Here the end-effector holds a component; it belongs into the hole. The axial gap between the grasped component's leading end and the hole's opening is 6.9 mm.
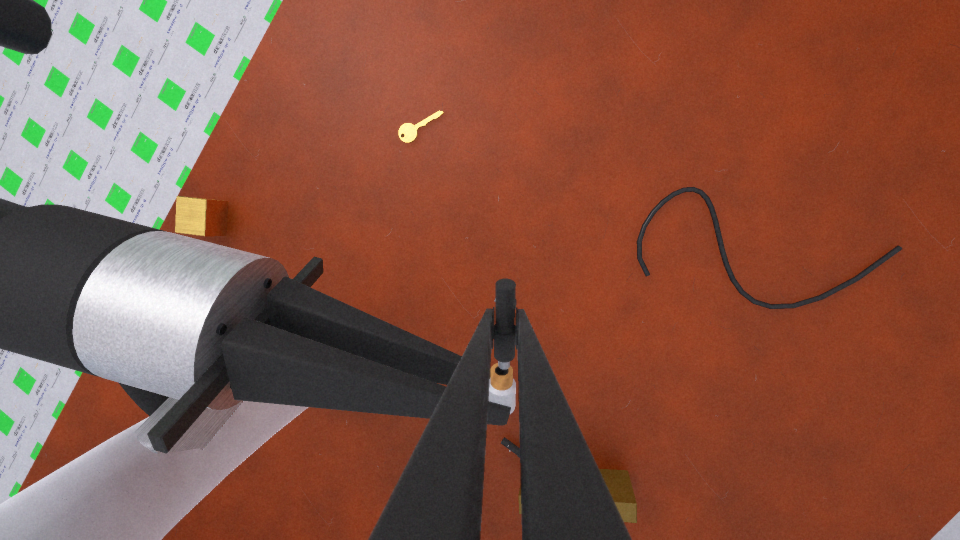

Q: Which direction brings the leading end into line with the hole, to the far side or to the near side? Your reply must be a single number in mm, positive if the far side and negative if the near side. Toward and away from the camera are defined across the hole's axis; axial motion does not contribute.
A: 4
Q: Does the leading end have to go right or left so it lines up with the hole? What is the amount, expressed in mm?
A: Left, 1 mm
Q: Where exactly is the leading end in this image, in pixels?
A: (504, 365)
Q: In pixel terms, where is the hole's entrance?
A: (501, 370)
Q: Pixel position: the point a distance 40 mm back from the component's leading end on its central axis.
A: (505, 287)
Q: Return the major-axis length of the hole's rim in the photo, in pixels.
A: 13 px
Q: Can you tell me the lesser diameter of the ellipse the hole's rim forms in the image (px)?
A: 10 px
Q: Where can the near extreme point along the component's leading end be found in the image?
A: (504, 369)
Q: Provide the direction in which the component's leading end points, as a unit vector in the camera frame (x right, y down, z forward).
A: [0.02, 0.83, 0.56]
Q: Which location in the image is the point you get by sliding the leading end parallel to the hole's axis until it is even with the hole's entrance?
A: (503, 377)
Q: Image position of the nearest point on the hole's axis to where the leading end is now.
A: (501, 358)
